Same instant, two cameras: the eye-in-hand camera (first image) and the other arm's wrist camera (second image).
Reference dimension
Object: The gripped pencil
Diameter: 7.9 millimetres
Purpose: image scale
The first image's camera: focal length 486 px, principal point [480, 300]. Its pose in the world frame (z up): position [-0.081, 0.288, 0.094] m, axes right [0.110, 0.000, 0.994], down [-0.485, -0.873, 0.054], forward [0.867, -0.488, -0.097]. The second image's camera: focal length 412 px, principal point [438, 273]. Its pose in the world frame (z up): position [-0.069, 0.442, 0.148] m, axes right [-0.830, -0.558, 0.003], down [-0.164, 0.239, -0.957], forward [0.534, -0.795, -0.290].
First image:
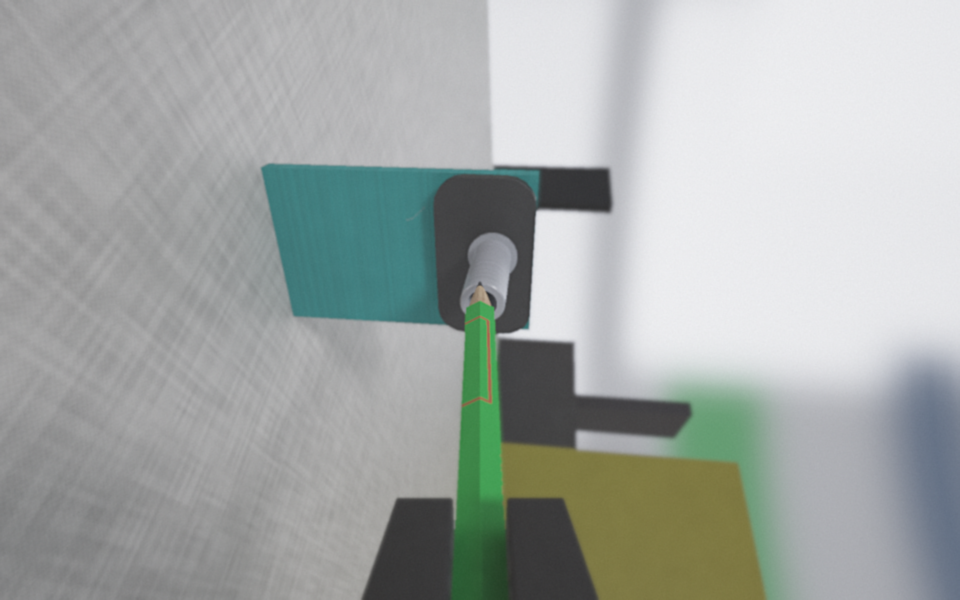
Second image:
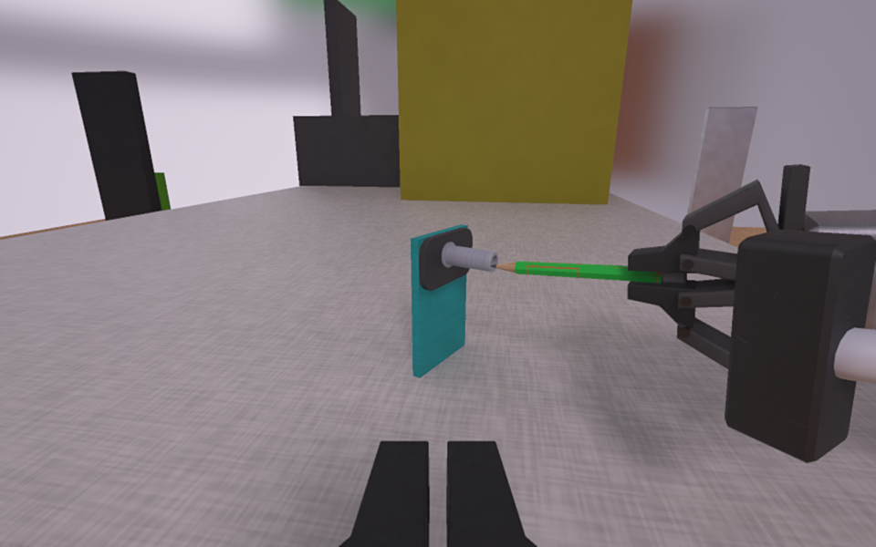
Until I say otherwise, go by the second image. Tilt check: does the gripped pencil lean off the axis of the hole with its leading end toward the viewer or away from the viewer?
away

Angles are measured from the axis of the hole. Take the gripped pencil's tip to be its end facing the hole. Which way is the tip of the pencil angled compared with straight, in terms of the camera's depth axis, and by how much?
Away from the camera, 2°

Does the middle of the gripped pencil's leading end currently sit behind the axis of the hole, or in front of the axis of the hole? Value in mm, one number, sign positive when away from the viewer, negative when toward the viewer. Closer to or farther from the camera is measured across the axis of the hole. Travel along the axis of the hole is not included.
-6.8

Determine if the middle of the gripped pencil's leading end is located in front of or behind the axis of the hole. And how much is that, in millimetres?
in front, 6.8 mm

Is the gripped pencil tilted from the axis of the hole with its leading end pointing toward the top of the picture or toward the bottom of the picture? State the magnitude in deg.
down, 6 degrees

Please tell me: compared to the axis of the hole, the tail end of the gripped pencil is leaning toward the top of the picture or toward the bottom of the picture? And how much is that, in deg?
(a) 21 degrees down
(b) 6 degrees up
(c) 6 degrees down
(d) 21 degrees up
b

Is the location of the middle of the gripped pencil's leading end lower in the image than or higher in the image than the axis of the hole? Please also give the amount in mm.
lower, 2.7 mm

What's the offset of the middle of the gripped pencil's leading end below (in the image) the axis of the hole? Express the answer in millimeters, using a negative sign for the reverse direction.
2.7

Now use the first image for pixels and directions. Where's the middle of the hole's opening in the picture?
[482, 303]

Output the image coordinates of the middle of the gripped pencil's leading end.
[480, 282]

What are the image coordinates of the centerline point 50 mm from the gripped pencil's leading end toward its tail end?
[480, 403]

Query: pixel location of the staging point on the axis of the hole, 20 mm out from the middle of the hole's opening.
[473, 342]

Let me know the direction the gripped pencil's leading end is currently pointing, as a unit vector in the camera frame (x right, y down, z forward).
[0.00, -0.49, 0.87]

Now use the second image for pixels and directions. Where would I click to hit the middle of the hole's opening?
[494, 262]

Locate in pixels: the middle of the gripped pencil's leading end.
[490, 266]

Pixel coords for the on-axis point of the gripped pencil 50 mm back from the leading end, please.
[574, 270]

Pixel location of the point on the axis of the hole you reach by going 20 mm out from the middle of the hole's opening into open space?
[524, 267]

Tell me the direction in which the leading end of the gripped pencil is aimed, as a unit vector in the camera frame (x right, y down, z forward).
[-0.82, -0.06, 0.56]

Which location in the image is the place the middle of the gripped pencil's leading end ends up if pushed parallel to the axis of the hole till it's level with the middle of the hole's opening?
[488, 265]

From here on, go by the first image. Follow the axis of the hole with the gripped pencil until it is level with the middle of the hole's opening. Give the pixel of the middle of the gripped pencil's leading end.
[480, 280]

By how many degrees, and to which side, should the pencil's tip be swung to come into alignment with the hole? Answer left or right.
6 degrees, right
